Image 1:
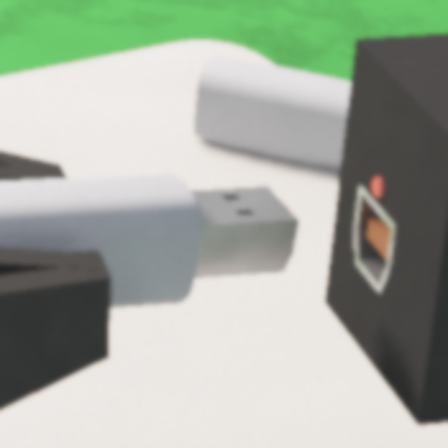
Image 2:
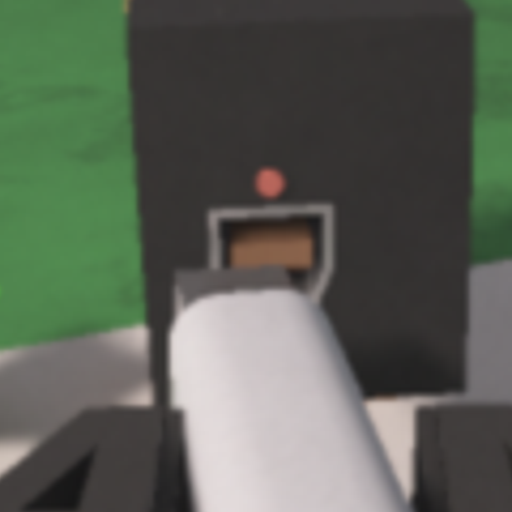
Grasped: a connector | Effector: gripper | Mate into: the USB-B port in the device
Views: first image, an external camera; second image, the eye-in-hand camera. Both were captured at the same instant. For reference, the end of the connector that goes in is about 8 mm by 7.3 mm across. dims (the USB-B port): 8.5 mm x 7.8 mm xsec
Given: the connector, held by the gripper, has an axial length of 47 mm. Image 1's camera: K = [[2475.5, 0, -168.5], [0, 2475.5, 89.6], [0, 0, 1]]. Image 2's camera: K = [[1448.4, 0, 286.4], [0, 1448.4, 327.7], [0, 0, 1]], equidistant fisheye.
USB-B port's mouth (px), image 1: (372, 241)
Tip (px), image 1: (280, 231)
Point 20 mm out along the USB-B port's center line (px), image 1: (199, 255)
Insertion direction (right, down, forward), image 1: [0.98, -0.06, 0.19]
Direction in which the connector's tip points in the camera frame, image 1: [0.96, -0.04, 0.28]
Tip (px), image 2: (230, 312)
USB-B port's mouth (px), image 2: (272, 259)
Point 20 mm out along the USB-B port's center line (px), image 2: (290, 379)
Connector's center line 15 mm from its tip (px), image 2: (256, 400)
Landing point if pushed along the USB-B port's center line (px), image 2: (226, 261)
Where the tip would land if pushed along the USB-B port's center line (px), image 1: (359, 225)

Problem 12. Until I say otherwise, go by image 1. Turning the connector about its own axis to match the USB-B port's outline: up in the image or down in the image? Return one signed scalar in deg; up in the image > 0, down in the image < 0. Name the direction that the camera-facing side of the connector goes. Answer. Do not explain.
1

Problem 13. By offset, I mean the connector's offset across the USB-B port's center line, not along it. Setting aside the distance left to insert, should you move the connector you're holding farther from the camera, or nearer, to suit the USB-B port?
Nearer

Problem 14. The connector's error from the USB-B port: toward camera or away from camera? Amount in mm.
Away from camera, 3 mm.

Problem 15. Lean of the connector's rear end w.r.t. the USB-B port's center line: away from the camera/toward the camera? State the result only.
Toward

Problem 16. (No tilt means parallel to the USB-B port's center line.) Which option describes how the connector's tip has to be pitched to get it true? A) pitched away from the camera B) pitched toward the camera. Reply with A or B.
B

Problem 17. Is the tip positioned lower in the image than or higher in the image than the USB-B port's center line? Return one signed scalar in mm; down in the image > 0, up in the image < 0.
-2

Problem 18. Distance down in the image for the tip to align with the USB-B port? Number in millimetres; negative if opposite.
2

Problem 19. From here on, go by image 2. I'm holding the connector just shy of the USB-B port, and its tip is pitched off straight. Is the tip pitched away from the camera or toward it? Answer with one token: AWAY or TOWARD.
AWAY

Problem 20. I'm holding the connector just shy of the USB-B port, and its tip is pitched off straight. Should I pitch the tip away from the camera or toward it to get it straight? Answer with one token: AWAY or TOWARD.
TOWARD
